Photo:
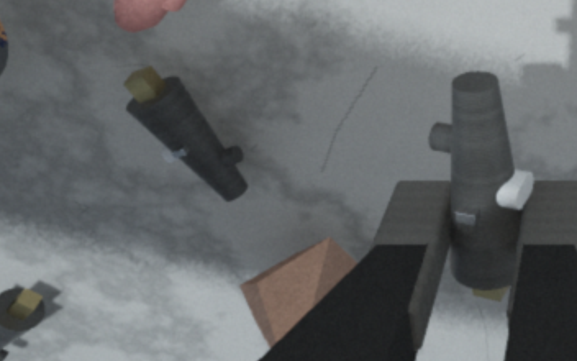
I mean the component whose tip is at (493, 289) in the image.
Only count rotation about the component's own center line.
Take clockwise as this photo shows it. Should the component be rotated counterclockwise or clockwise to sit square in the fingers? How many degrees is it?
Counterclockwise, 17°
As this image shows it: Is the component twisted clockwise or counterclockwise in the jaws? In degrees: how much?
Clockwise, 17°
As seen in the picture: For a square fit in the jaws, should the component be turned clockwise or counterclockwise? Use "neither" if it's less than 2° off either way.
Counterclockwise
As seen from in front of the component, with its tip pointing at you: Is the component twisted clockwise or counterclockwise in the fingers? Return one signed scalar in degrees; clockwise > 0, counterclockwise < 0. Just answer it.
-17
